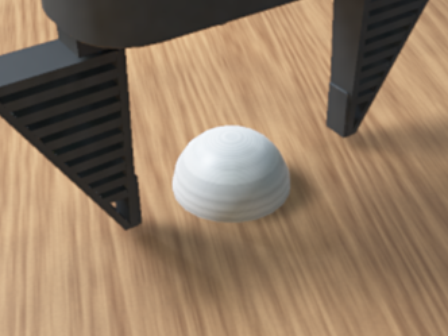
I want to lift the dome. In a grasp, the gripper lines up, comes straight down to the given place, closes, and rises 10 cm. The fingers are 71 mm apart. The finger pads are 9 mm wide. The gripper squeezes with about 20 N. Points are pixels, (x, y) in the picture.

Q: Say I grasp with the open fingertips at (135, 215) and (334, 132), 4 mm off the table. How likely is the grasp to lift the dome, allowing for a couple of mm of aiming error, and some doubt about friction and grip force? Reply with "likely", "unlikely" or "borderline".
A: likely
